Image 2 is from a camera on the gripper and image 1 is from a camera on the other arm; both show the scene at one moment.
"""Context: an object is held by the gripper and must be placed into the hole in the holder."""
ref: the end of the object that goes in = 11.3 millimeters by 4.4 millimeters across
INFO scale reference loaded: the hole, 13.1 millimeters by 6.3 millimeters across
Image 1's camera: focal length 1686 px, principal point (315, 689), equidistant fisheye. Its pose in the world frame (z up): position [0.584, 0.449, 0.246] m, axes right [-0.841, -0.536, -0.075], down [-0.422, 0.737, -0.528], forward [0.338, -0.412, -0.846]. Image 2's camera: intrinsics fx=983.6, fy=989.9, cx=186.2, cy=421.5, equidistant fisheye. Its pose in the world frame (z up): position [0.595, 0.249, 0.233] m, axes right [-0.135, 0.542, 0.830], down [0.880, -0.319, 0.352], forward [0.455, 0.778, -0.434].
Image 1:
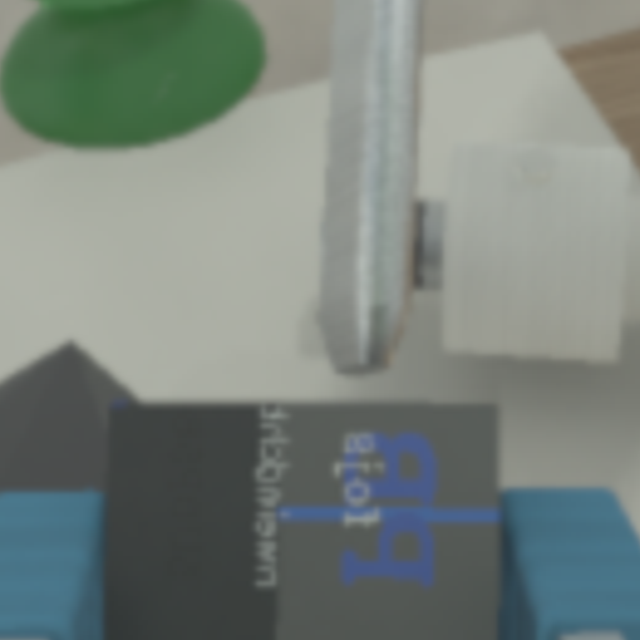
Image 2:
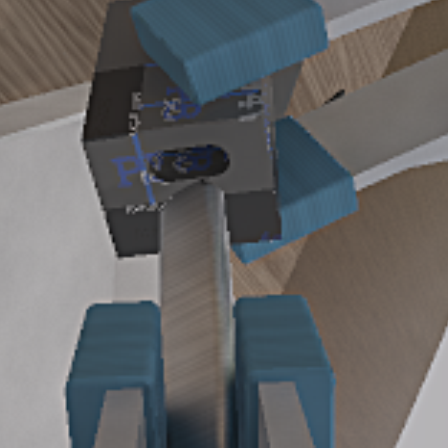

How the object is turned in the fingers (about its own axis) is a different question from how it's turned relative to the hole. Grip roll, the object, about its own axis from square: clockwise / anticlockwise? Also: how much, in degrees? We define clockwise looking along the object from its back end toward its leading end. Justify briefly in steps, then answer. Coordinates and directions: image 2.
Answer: Across its leading end, its midline runs from (173, 202) to (208, 182)
Square in the fingers, that would run from (169, 193) to (211, 191)
So it's rolled about 31° anticlockwise
Final answer: Anticlockwise, 31 deg

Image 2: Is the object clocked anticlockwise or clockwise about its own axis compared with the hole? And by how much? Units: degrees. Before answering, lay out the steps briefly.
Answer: Across its leading end, its midline runs from (173, 202) to (208, 182)
Matched to the hole, that would run from (170, 195) to (211, 189)
So it's rolled about 23° anticlockwise
Final answer: Anticlockwise, 23 deg

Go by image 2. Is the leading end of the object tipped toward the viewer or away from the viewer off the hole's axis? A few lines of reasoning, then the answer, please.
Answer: Leading end at (190, 192)
50 mm back along its center line: (201, 434)
If it were straight, that would be at (179, 445)
The difference has a component of 11.7 px toward the viewer
At about 4.98 px/mm, that's 11.7 / 4.98 = 2.3 mm
Its back end leans asin(2.3 / 50) = 3° that way, so its leading end points away from the viewer
Final answer: Away

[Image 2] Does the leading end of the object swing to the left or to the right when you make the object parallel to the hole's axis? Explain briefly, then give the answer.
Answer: Leading end at (190, 192)
50 mm back along its center line: (201, 434)
If it were straight, that would be at (179, 445)
The difference has a component of 21.3 px to the right
At about 8.12 px/mm, that's 21.3 / 8.12 = 2.6 mm
Its back end leans asin(2.6 / 50) = 3° that way, so its leading end points to the left
Final answer: Right

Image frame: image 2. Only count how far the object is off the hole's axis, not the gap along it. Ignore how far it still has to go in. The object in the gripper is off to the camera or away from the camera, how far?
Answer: Away from the camera, 2.3 mm.

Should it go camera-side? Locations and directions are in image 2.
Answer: Yes.

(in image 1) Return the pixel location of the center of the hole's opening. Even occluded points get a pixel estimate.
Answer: (392, 431)

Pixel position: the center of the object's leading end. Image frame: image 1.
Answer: (360, 370)

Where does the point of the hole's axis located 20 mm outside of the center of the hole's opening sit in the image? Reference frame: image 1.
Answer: (395, 171)

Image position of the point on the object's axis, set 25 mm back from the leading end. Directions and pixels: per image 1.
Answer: (376, 48)

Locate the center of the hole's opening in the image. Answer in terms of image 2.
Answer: (189, 163)

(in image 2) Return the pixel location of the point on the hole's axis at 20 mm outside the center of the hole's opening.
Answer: (185, 245)

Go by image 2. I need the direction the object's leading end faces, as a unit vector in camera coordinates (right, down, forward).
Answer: [-0.02, -0.75, 0.66]

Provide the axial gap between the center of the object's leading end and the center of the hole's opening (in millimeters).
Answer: 4.6 mm

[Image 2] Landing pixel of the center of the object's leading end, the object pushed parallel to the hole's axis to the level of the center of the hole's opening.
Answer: (191, 175)

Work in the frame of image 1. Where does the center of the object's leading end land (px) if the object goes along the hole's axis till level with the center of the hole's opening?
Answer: (359, 431)
